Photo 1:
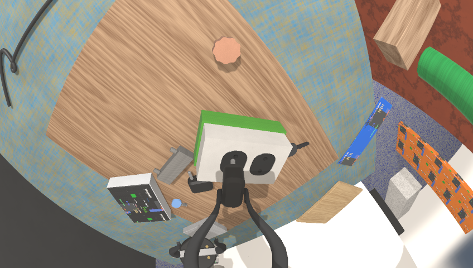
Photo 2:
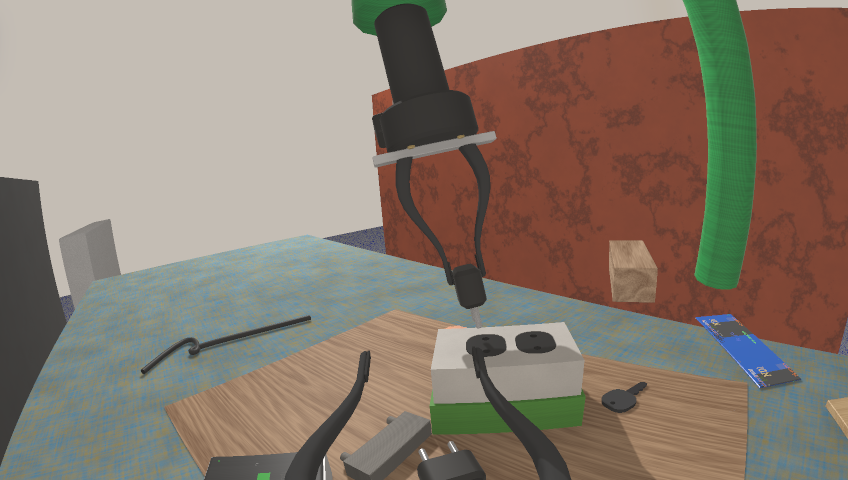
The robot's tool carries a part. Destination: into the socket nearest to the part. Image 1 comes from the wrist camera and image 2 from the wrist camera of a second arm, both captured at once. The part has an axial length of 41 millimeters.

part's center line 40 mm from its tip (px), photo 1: (232,194)
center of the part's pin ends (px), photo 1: (231,168)
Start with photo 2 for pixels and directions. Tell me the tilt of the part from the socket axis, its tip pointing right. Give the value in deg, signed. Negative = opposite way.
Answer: +10.4
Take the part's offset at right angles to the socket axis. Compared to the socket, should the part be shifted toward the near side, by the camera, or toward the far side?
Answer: Toward the near side, 5.0 mm.
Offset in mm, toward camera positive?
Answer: -5.0 mm
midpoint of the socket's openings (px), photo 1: (233,163)
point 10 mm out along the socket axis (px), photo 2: (485,331)
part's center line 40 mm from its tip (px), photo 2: (464,269)
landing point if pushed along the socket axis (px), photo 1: (229,159)
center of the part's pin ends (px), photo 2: (477,324)
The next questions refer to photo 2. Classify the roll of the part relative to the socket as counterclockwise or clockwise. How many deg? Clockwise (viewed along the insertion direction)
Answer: counterclockwise, 7.9°
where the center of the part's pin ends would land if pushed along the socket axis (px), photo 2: (478,341)
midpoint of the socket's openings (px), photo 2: (486,344)
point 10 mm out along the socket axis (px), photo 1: (235,169)
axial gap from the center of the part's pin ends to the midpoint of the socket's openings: 14.1 mm
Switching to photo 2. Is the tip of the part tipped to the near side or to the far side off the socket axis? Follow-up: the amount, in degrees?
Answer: near side, 8.1°
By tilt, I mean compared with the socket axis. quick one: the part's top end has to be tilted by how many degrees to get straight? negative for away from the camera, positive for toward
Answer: +8.1°
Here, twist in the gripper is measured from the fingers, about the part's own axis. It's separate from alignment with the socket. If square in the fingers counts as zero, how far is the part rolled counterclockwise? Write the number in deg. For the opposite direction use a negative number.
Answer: -6.9
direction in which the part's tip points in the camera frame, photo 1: [-0.04, -0.41, 0.91]
